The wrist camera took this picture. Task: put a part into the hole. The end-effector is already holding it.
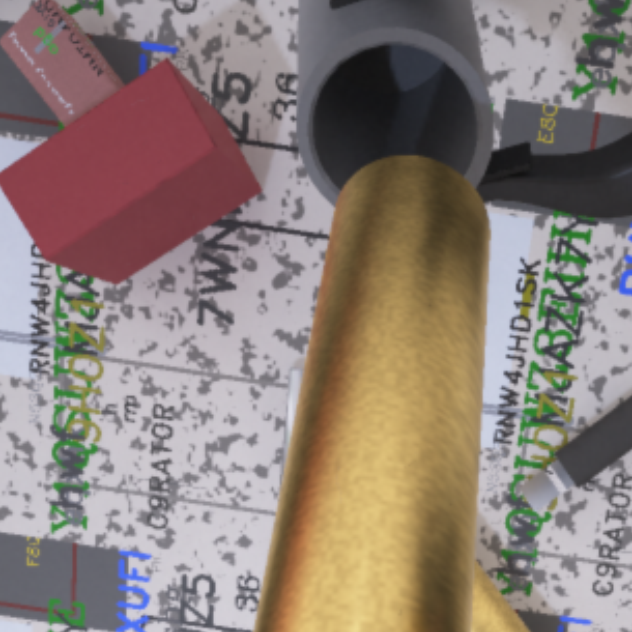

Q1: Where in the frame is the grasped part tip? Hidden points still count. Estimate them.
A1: x=413, y=225
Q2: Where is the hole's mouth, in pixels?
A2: x=396, y=137
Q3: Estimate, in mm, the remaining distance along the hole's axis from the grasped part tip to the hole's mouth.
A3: 21.0 mm
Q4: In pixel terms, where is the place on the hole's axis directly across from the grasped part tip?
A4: x=402, y=208
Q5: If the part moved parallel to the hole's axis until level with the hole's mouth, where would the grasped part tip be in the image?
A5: x=406, y=155
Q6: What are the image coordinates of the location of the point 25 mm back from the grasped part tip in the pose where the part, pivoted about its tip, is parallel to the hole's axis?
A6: x=422, y=323
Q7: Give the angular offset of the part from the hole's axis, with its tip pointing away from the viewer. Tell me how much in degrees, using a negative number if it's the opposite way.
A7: -0.5
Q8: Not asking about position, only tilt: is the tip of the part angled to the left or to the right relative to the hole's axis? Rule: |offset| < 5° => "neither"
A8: right
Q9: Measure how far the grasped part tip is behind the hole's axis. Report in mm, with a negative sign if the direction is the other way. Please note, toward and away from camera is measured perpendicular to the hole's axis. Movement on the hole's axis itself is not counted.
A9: +3.2
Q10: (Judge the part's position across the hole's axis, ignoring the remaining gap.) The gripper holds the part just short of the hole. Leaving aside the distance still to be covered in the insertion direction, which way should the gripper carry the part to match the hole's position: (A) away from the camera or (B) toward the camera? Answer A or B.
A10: B
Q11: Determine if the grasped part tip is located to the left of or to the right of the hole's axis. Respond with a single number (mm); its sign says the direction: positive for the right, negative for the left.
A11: +1.5
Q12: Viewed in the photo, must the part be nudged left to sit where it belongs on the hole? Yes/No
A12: Yes
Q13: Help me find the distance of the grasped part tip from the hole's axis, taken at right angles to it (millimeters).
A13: 3.6 mm
